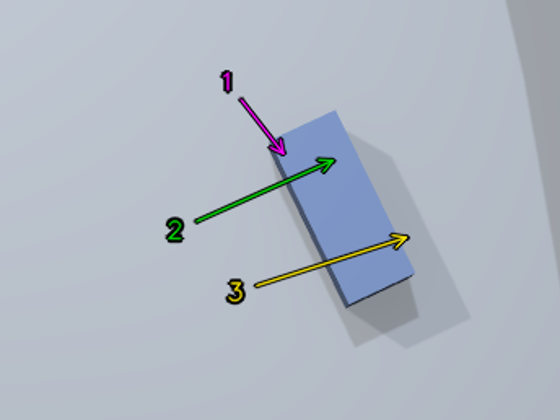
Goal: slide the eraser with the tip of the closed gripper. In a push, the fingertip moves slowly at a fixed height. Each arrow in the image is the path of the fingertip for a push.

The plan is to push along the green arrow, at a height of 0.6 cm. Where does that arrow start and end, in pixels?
From (196, 221) to (332, 160)

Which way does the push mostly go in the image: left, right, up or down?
right

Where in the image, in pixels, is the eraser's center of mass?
(340, 210)

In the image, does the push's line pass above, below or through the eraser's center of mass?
Above it

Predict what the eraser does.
It slides, and turns clockwise by about 40° (seen from above).
